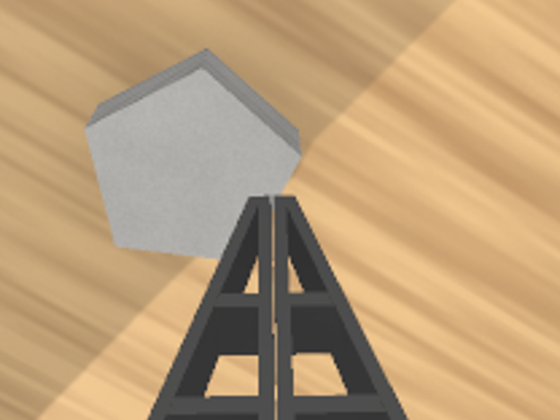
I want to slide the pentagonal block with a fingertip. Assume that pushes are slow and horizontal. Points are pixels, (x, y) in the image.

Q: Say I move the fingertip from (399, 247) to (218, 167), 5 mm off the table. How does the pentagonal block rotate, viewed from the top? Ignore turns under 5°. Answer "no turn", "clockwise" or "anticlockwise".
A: no turn
